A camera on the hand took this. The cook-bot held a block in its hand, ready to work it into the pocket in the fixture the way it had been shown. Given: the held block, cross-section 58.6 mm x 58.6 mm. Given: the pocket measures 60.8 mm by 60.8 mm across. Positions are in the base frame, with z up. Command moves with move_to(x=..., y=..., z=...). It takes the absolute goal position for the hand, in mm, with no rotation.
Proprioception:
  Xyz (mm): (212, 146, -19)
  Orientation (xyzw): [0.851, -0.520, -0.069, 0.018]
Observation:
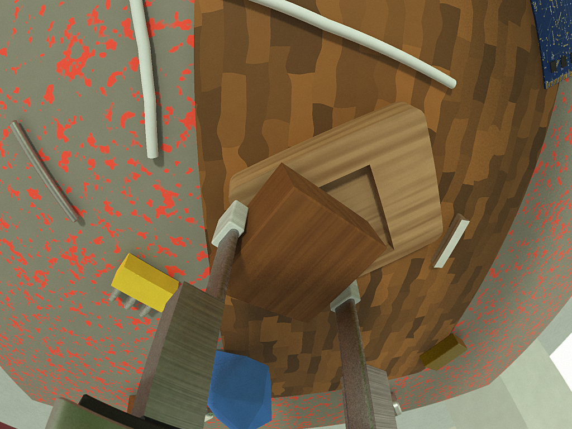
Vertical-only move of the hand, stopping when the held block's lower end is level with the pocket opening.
move_to(x=212, y=146, z=-22)
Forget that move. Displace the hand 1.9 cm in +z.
move_to(x=212, y=146, z=0)
